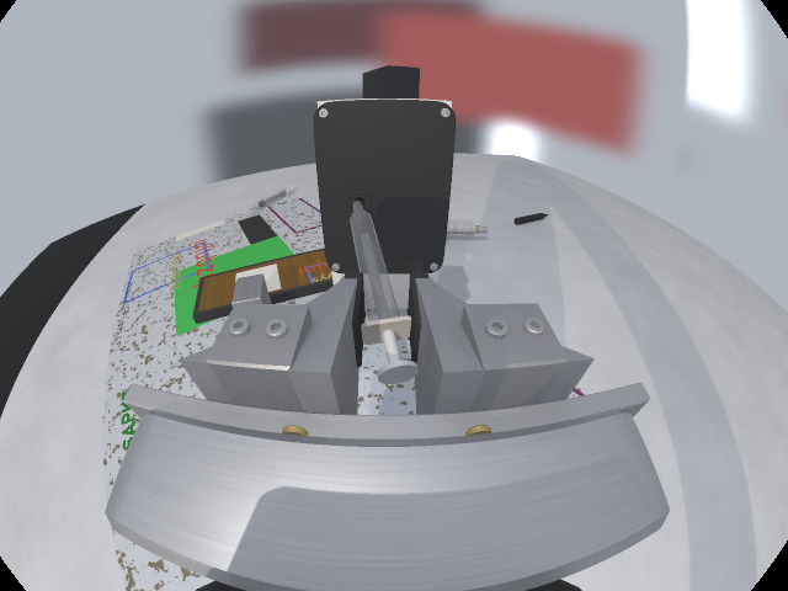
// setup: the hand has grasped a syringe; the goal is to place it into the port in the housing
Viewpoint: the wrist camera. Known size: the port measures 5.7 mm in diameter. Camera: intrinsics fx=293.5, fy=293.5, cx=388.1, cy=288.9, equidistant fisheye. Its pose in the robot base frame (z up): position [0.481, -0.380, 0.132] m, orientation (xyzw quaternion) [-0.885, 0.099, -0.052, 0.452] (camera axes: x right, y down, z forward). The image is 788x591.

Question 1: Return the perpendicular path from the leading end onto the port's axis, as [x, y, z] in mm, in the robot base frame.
[1.1, -0.2, 0.5]

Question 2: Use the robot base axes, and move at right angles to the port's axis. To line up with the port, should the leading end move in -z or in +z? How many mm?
0.5 mm +z

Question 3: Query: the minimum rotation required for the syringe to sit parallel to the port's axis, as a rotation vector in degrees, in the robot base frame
[-12, 3, -11]

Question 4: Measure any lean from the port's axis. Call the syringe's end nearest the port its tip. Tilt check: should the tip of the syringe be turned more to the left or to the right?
right

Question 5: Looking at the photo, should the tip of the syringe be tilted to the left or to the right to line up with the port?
To the right.

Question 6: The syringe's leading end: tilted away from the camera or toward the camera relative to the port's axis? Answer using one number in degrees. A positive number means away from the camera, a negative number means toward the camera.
-8.8

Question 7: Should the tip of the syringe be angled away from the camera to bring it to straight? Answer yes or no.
yes

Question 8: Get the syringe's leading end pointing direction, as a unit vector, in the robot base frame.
[0.01, 0.98, 0.21]
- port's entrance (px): (359, 201)
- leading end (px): (357, 204)
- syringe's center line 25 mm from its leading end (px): (364, 234)
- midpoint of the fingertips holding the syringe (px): (386, 294)
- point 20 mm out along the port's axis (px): (356, 216)
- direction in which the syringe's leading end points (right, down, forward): [-0.20, -0.73, 0.65]
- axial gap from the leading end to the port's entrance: 2.3 mm
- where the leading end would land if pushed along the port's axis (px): (357, 202)
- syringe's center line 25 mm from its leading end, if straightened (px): (352, 223)
